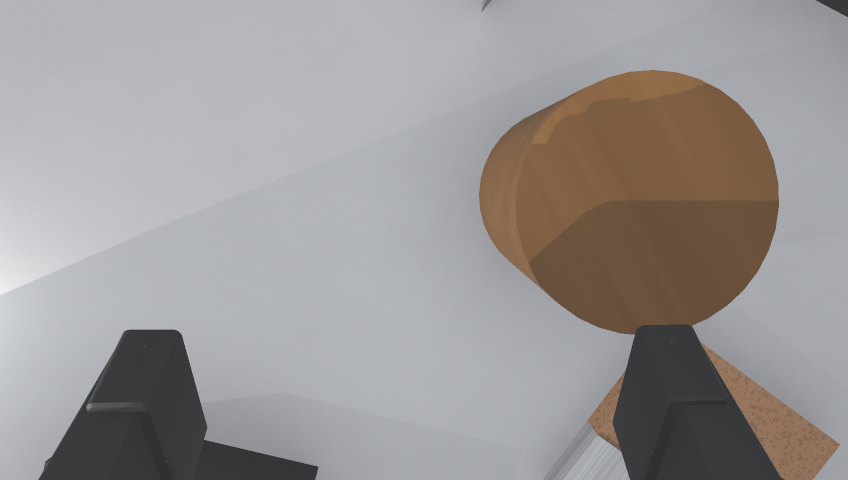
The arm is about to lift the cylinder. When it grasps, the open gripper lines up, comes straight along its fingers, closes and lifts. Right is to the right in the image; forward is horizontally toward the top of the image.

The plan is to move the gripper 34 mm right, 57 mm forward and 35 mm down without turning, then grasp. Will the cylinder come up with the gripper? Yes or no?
No
